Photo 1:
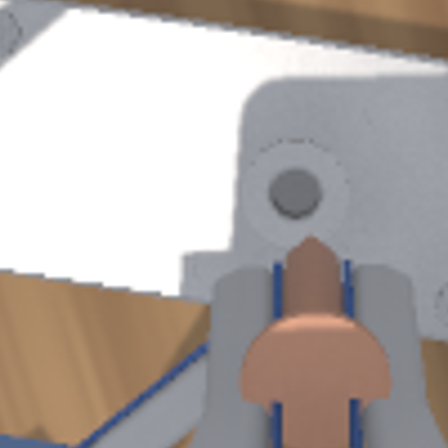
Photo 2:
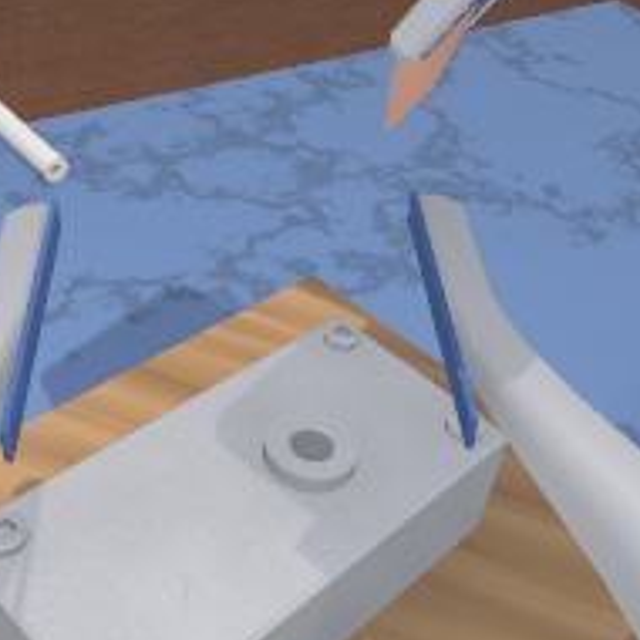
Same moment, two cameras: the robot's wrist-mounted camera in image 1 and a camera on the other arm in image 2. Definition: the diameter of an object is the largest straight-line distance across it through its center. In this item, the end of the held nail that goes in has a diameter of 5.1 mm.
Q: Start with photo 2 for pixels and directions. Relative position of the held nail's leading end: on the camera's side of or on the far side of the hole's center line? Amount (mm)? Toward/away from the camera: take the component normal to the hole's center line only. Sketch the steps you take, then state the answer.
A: Tip at (386, 128), hole at (312, 443)
Gap along the axis ≈ 53.8 mm
Pushed straight in, it lands at (319, 436)
Its miss has a component of 7.8 px away from the camera
Scale that way ≈ 4.74 px/mm
Offset = 7.8 / 4.74 = 1.6 mm
Answer: far side, 1.6 mm

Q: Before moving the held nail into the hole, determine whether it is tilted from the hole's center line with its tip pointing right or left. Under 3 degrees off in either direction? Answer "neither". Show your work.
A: Tip at (386, 128)
10 mm back along its center line: (420, 63)
If it were straight, that would be at (403, 54)
The difference has a component of 19.1 px right
At about 8.59 px/mm, that's 19.1 / 8.59 = 2.2 mm
Its tail end leans asin(2.2 / 10) = 13° that way, so its tip points left
Answer: left
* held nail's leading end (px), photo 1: (310, 238)
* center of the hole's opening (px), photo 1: (295, 194)
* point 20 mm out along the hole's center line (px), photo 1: (294, 207)
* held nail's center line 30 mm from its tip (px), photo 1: (315, 377)
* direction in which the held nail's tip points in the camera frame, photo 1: [-0.04, -0.40, 0.92]
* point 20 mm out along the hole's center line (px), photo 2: (333, 343)
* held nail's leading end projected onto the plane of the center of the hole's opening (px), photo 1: (309, 195)

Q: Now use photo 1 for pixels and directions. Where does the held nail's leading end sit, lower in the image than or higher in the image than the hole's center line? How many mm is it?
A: lower, 0.1 mm

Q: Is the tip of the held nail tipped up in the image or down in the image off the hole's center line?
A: up

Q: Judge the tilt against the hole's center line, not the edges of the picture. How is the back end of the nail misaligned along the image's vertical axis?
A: Tilted down
